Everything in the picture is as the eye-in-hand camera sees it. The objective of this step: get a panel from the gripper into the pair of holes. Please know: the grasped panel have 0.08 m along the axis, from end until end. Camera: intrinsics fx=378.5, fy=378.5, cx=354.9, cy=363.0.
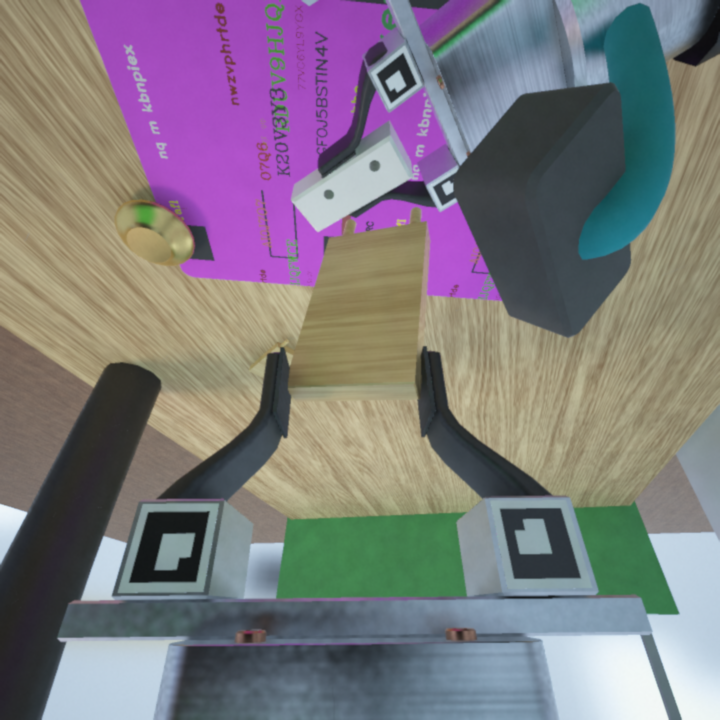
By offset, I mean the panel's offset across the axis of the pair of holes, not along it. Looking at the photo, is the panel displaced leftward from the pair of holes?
No

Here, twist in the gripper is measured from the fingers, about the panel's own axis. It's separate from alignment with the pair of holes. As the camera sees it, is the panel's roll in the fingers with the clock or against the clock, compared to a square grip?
against the clock

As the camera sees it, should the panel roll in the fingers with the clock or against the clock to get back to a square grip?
with the clock

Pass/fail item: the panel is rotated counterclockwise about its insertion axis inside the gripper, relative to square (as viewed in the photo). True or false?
True

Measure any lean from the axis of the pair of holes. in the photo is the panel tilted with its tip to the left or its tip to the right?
right

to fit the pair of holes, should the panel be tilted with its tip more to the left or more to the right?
left

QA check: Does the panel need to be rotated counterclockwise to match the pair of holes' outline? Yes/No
Yes

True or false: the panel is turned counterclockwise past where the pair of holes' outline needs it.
False

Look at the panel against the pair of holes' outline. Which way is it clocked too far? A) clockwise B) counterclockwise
A

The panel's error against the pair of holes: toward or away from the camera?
Toward

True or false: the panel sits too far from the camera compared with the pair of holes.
False

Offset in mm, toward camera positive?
9 mm
